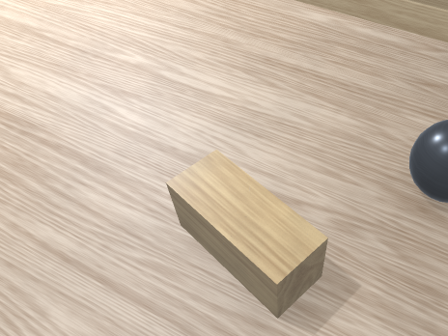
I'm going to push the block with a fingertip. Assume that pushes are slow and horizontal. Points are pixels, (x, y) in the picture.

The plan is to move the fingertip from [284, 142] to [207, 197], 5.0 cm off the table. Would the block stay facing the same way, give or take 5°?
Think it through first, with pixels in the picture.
In the picture, it goes mostly left.
The center of mass is at [245, 230]. Projected to the push's height, it's at [243, 214].
The push's line passes above the center of mass.
Pushing left, above the center of mass, turns it counterclockwise.
Answer: No.
